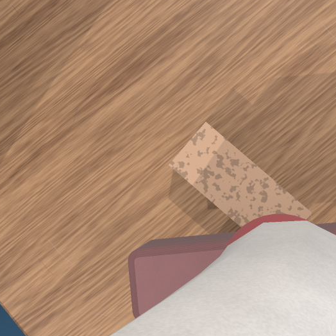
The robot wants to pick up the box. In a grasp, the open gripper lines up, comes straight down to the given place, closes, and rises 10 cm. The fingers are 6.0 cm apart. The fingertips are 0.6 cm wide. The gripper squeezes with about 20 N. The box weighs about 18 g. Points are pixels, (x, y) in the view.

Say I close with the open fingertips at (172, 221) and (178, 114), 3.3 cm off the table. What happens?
The fingers miss it, and close on air.
